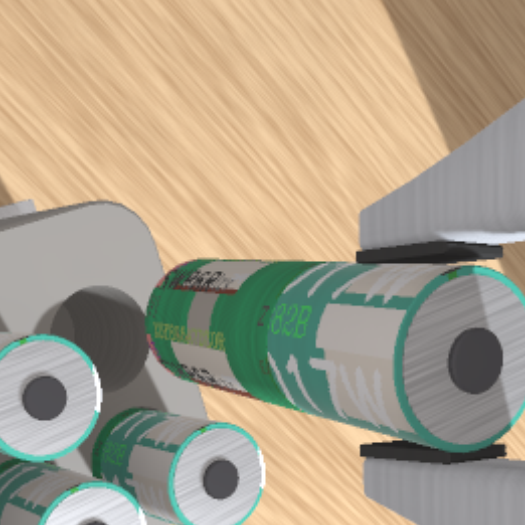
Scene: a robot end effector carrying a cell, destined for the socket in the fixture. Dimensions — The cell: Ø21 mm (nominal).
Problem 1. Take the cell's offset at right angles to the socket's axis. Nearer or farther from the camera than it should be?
nearer
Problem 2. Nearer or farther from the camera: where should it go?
farther
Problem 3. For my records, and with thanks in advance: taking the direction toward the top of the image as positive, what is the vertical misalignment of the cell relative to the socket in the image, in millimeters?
+4 mm
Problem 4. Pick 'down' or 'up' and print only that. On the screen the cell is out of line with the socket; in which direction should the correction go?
down
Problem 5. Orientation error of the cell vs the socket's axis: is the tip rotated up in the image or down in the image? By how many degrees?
up, 3°
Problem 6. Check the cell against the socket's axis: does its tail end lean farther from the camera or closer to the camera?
closer
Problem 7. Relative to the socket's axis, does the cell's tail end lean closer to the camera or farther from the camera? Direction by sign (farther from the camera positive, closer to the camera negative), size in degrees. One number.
-5
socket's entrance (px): (101, 339)
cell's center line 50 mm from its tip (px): (369, 345)
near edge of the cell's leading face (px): (144, 318)
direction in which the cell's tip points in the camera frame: [-0.52, -0.11, 0.85]
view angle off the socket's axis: 25°
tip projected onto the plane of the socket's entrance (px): (95, 319)
